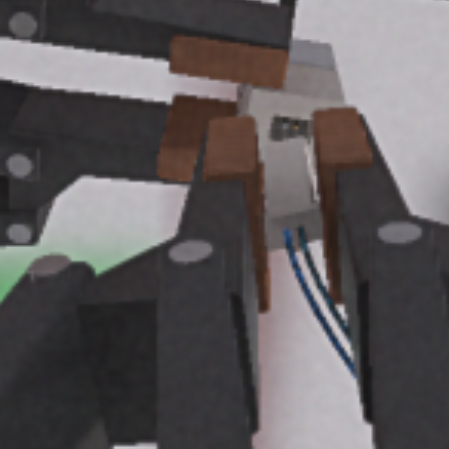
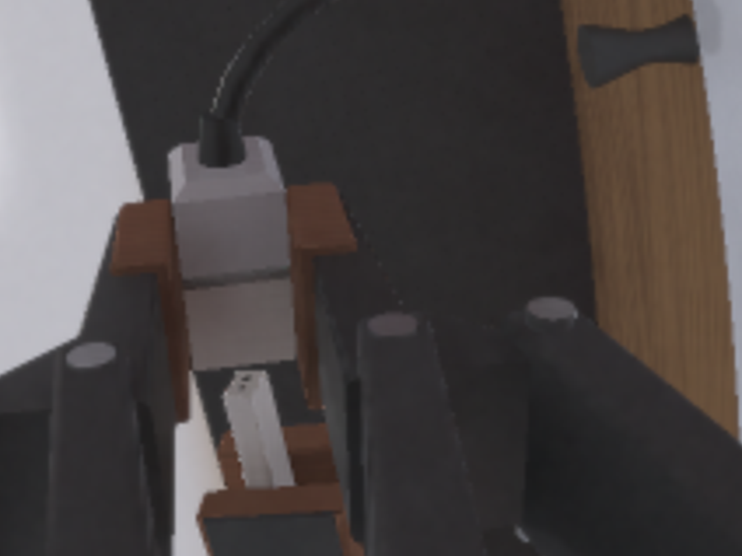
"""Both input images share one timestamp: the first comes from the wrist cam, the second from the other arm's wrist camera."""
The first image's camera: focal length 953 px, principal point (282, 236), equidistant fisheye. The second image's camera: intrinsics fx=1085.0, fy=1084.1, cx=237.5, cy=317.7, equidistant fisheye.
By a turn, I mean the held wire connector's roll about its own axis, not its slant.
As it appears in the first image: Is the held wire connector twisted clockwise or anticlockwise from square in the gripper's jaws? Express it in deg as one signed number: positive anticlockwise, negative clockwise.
9
